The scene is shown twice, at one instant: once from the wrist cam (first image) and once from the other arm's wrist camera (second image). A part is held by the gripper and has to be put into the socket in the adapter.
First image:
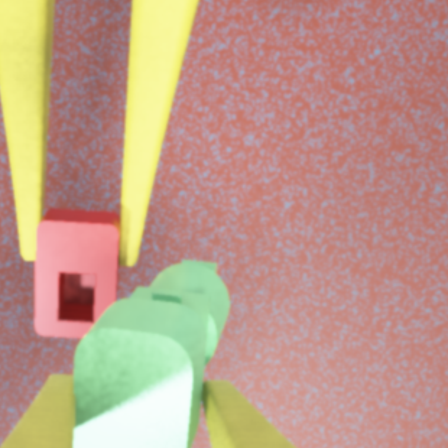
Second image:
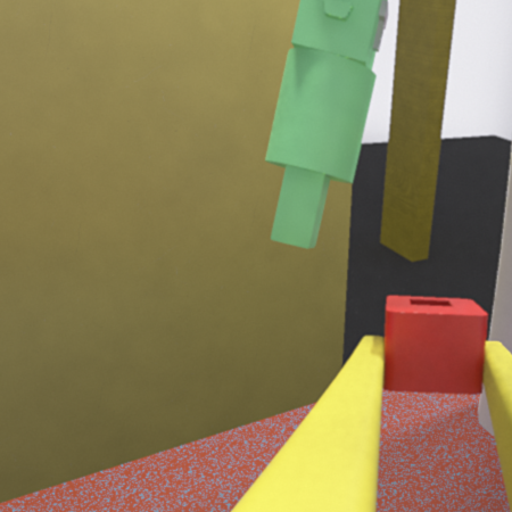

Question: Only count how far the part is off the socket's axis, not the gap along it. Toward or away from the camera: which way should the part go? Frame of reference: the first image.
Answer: Away from the camera
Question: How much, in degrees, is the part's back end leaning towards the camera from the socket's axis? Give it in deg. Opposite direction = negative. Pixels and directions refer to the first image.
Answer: -0.9
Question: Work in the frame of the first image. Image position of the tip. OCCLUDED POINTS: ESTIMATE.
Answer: (198, 284)
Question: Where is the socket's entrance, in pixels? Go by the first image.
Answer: (76, 297)
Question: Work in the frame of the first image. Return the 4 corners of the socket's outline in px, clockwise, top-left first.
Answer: (59, 272), (95, 274), (93, 322), (57, 320)
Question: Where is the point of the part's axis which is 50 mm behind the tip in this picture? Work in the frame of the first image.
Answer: (160, 354)
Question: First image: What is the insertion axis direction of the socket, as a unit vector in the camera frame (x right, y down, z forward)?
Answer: [0.05, -0.37, 0.93]
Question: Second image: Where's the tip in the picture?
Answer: (293, 243)
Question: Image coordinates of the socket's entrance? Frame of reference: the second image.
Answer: (430, 302)
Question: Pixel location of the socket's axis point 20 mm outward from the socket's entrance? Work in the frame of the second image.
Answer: (435, 217)
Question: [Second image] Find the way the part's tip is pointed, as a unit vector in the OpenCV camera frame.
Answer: [-0.24, 0.96, 0.11]
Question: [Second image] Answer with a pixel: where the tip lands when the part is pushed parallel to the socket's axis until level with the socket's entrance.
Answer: (292, 300)
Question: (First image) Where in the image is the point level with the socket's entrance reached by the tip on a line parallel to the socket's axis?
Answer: (196, 270)
